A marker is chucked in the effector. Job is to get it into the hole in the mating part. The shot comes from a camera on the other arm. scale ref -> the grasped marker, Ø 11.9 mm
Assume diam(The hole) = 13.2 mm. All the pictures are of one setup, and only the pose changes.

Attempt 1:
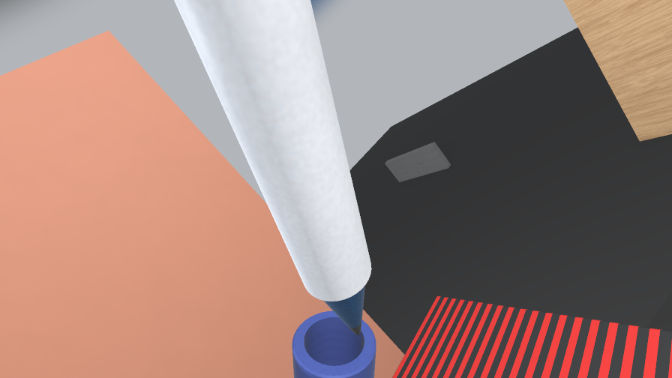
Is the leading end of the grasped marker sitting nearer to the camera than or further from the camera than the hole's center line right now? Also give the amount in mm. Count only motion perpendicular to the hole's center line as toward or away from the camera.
nearer, 1 mm
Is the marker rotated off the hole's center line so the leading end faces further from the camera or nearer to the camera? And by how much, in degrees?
further, 17 degrees

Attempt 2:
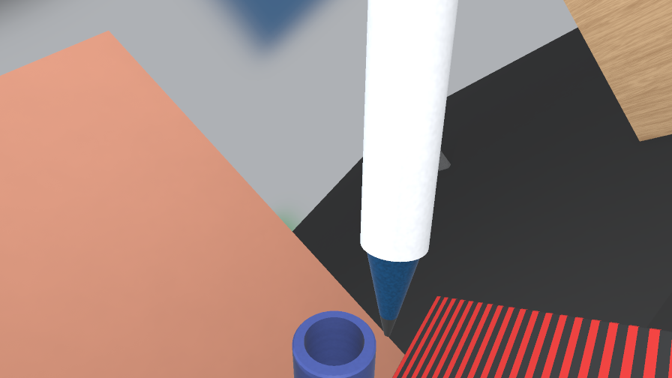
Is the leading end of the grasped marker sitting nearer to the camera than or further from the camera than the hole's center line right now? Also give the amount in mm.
nearer, 3 mm
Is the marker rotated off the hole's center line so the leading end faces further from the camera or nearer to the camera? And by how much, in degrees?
0 degrees

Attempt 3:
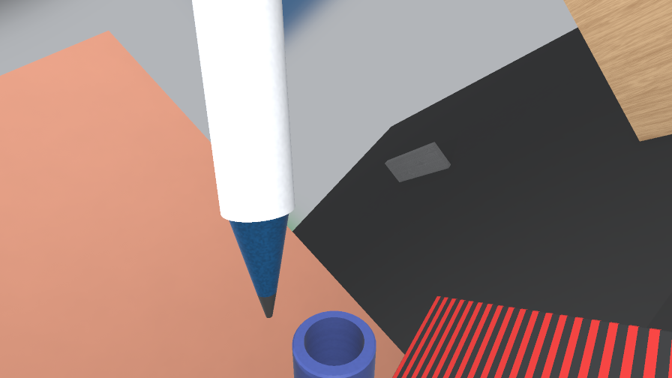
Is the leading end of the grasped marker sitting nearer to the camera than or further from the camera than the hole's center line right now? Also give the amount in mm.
nearer, 5 mm
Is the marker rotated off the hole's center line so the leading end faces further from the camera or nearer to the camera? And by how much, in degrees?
nearer, 4 degrees

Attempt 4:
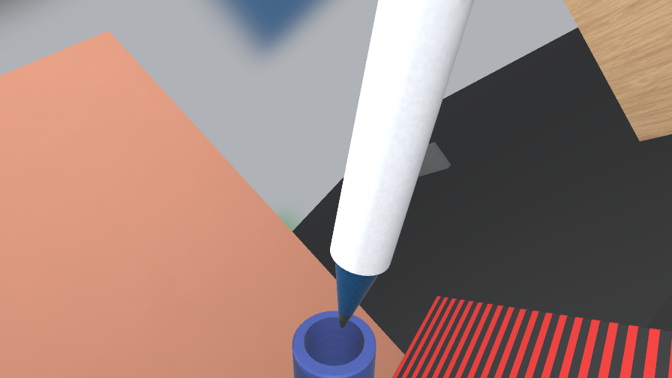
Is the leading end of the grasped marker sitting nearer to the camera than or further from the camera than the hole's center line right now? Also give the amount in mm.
further, 3 mm
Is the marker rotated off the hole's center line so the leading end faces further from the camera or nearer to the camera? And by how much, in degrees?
further, 8 degrees

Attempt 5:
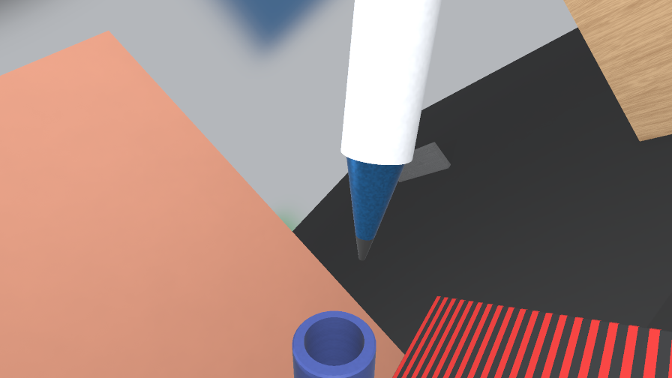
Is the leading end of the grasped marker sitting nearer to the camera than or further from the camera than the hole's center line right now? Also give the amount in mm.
nearer, 1 mm
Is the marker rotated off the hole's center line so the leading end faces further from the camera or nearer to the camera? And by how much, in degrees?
further, 2 degrees

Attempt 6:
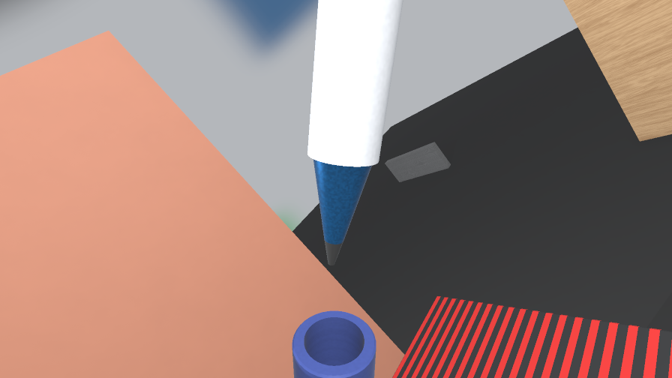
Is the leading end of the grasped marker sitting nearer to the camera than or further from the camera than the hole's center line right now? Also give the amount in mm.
nearer, 2 mm
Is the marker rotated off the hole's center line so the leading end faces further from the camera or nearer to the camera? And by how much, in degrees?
nearer, 1 degree

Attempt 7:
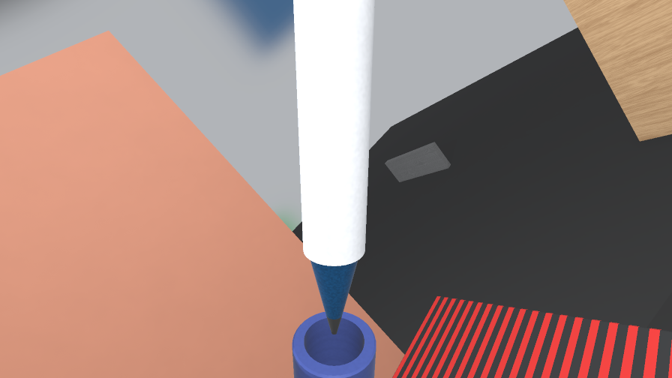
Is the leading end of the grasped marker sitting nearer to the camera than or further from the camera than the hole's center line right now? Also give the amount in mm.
0 mm
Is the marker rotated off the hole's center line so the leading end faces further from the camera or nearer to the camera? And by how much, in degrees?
0 degrees
